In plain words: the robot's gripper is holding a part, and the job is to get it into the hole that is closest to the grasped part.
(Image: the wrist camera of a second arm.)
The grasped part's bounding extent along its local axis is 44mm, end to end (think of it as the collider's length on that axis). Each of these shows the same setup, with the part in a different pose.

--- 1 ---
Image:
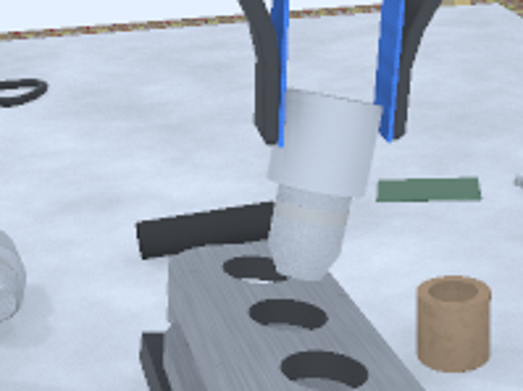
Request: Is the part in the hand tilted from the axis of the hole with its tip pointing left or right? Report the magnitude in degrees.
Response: Left, 4.6°
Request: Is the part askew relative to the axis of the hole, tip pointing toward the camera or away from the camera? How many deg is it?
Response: Toward, 10.4°
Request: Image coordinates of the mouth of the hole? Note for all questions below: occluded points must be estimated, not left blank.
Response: (288, 314)
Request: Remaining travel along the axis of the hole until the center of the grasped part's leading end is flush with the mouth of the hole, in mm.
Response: 13.8 mm

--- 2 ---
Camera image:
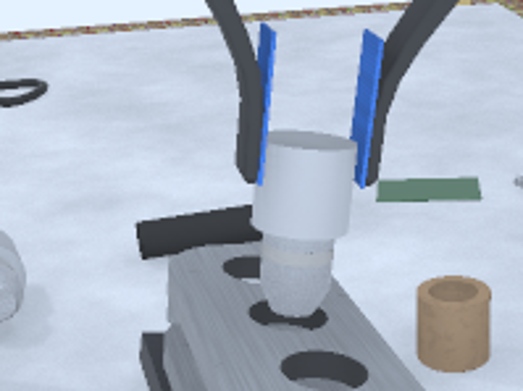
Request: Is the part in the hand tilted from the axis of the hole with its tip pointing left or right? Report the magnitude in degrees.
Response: Right, 0.8°
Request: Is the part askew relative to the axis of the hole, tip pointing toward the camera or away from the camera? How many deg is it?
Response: Toward, 3.6°
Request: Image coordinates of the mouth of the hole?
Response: (288, 314)
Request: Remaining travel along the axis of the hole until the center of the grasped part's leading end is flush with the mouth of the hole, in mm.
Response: 1.5 mm

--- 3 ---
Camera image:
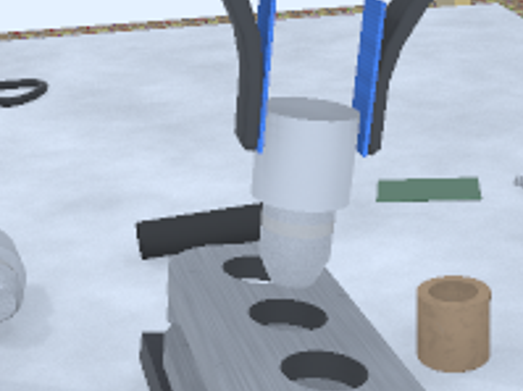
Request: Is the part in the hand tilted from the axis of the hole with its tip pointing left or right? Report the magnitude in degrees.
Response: 0.0°
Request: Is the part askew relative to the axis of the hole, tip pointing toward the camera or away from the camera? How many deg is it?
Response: 0.0°
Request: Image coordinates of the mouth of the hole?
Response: (288, 314)
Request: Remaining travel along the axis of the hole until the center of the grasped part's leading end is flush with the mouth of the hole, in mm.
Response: 9.8 mm
